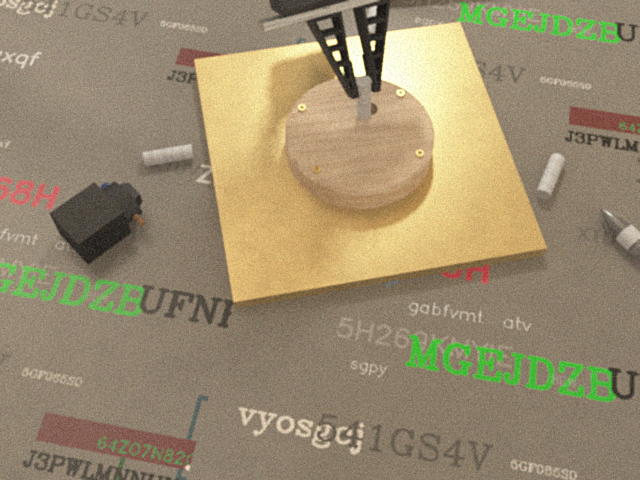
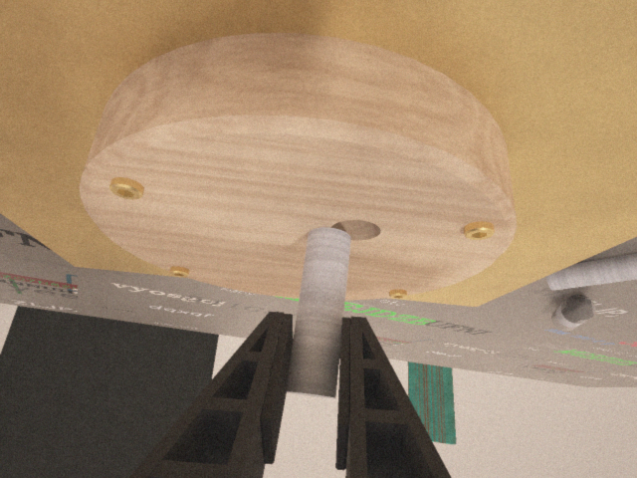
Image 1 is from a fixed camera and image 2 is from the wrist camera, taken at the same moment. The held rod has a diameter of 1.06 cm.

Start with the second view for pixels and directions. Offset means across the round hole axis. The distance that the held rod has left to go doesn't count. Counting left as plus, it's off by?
6.2 mm
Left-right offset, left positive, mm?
6.2 mm
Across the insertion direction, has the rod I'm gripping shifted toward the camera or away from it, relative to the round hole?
It has shifted away from the camera.
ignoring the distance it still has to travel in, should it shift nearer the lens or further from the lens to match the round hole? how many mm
nearer the lens, 3.5 mm
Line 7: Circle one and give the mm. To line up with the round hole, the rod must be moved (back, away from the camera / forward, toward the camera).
Forward, toward the camera, 3.5 mm
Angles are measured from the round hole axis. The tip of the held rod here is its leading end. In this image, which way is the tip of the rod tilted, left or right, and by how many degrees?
Right, 3 degrees
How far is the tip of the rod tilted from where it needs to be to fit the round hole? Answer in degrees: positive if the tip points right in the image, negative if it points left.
+3°
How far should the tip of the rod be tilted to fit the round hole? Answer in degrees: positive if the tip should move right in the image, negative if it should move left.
-3°
